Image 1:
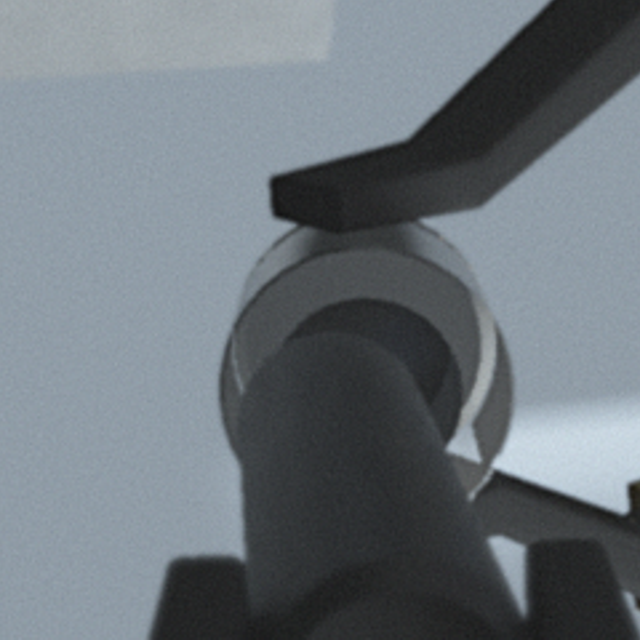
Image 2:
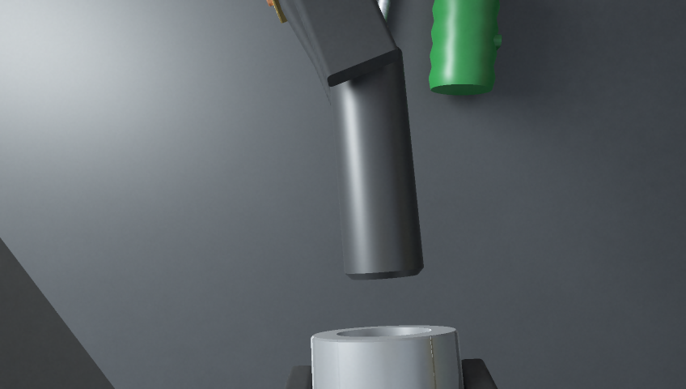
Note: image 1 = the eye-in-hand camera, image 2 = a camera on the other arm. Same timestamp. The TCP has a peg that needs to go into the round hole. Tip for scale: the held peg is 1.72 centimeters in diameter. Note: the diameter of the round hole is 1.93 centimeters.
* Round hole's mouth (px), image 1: (366,393)
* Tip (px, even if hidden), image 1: (330,420)
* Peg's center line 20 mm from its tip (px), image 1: (351,504)
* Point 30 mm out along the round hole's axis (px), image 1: (372,506)
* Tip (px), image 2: (384,276)
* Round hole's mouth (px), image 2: (383,331)
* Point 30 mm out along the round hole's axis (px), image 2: (374,188)
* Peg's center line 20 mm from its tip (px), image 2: (376,185)
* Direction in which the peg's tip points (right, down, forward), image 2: [0.08, 0.99, -0.13]
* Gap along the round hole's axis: 11 mm
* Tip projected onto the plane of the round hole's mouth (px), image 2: (388,329)
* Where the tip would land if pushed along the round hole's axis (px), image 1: (331,385)

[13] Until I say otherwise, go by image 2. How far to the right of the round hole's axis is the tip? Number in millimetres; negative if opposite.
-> 1

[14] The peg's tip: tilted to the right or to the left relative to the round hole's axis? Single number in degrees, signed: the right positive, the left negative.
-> 1

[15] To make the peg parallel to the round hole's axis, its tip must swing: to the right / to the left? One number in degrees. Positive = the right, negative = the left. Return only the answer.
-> -1

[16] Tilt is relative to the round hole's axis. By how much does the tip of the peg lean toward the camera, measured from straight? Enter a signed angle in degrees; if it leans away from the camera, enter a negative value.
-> -5°

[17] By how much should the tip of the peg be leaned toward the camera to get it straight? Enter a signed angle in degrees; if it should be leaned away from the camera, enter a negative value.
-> 5°

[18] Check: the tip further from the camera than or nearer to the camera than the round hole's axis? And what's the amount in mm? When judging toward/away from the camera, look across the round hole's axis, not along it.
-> 3 mm further

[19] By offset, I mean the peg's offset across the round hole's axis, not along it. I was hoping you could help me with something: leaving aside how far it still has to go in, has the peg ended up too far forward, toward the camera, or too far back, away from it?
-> back
